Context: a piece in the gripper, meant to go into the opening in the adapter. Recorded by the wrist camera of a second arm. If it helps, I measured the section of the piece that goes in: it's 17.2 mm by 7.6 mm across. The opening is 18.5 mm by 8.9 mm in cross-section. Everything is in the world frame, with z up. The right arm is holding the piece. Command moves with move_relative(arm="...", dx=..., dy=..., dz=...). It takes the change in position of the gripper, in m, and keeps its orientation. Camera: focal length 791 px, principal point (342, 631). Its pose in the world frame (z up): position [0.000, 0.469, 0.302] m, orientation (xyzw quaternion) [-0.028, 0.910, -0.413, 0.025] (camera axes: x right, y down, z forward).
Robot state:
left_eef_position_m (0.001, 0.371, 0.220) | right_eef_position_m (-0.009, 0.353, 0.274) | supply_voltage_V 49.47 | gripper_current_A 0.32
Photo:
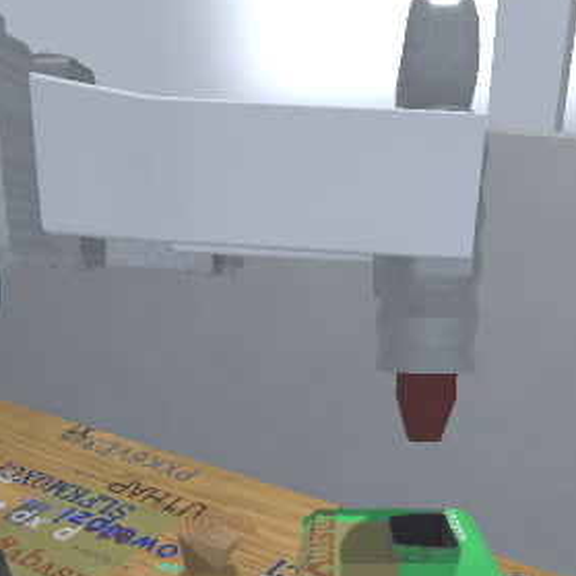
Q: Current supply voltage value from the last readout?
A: 49.47 V
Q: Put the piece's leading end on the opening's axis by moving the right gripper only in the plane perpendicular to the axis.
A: move_relative(arm="right", dx=0.000, dy=0.000, dz=0.000)
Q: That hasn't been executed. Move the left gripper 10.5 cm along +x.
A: move_relative(arm="left", dx=0.105, dy=0.000, dz=0.000)
